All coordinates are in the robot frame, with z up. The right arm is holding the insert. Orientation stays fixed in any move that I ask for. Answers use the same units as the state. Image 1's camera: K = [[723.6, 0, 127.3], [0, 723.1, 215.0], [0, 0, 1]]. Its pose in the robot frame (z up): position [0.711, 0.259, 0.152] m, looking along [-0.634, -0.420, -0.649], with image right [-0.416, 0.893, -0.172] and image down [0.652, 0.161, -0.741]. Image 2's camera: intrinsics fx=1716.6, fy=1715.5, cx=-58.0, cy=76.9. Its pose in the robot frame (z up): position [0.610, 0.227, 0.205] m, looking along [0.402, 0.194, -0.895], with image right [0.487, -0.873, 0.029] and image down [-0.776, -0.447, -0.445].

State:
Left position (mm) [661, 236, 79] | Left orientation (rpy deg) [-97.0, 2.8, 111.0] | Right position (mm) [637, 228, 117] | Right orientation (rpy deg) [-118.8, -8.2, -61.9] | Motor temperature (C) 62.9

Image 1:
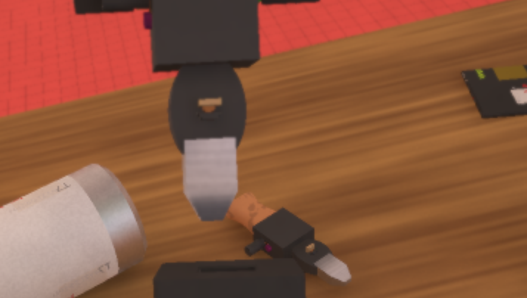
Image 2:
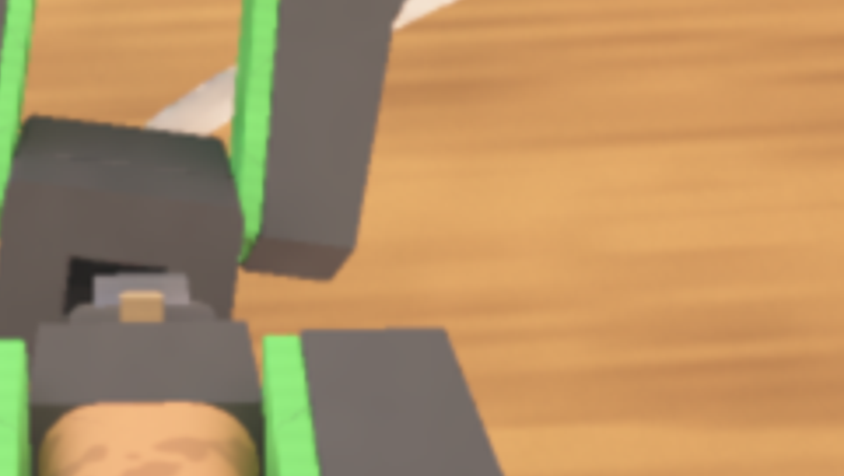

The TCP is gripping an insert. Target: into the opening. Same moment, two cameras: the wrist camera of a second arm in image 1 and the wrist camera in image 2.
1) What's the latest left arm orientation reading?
[-97.0, 2.8, 111.0]
